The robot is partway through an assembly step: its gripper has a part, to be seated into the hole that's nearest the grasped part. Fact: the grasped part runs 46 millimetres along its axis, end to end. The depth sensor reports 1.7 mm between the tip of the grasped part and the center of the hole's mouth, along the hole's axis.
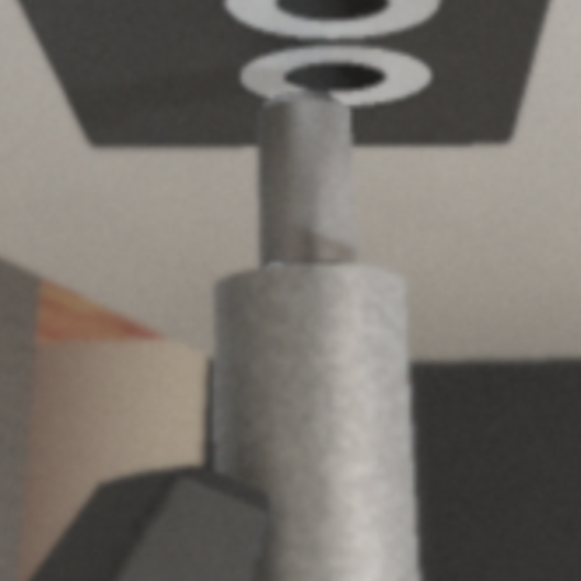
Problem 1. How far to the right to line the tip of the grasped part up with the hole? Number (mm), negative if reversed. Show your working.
Tip at (302, 100), hole at (335, 76)
Gap along the axis ≈ 1.7 mm
Pushed straight in, it lands at (302, 72)
Its miss has a component of 32.6 px to the left
Scale that way ≈ 16.86 px/mm
Offset = 32.6 / 16.86 = 1.9 mm
=> 1.9
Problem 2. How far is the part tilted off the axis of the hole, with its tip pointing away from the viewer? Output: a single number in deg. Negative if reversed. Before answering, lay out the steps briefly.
Tip at (302, 100)
20 mm back along its center line: (312, 446)
If it were straight, that would be at (302, 446)
The difference has a component of 0.3 px toward the viewer
At about 2.23 px/mm, that's 0.3 / 2.23 = 0.1 mm
Its back end leans asin(0.1 / 20) = 0° that way
=> 0
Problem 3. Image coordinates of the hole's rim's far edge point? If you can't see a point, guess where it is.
(335, 92)
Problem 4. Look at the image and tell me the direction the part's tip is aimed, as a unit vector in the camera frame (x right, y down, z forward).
[-0.03, -0.94, 0.35]
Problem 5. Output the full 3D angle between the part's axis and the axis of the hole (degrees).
2°
